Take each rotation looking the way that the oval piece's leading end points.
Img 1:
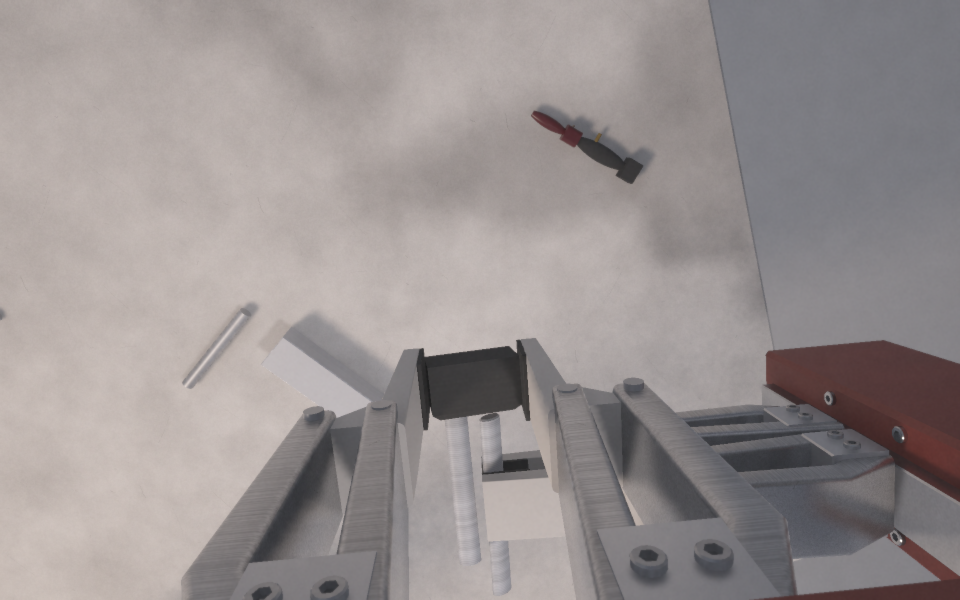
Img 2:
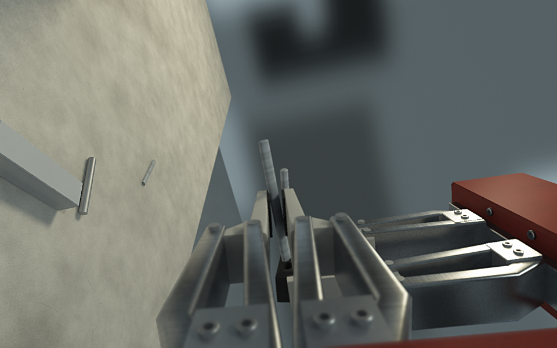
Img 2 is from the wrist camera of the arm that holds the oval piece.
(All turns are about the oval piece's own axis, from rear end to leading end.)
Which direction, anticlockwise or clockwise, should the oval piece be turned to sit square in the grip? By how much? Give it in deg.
29.9 degrees anticlockwise
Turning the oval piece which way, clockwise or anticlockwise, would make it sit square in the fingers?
Anticlockwise
